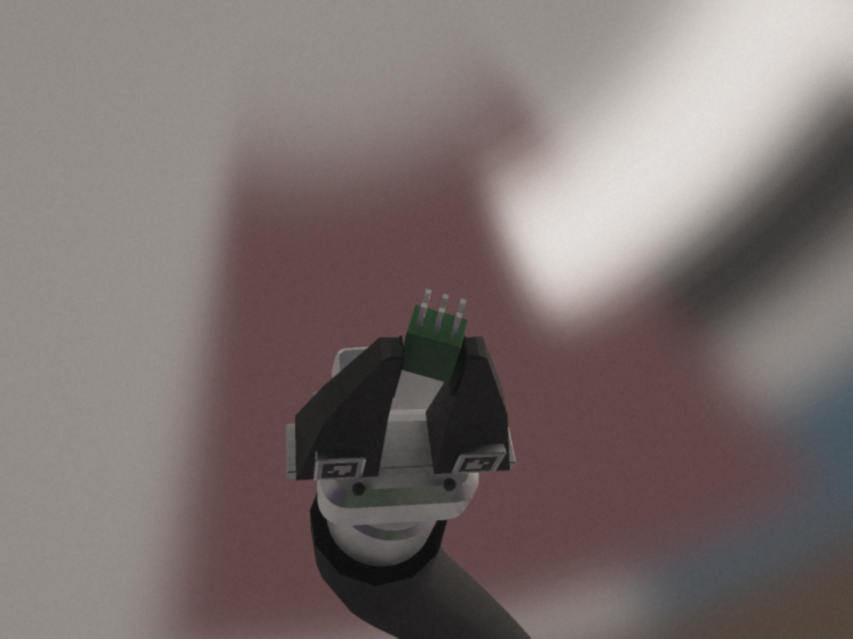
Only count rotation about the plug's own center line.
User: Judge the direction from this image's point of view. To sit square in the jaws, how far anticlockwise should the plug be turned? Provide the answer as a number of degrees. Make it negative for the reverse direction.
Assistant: 21
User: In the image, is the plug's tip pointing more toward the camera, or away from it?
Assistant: Toward
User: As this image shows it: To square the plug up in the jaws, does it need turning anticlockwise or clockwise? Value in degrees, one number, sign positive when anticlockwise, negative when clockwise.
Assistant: 21
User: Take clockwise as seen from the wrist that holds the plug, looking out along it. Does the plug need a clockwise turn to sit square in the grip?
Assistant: Yes
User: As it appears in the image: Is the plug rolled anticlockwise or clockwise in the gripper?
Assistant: Clockwise
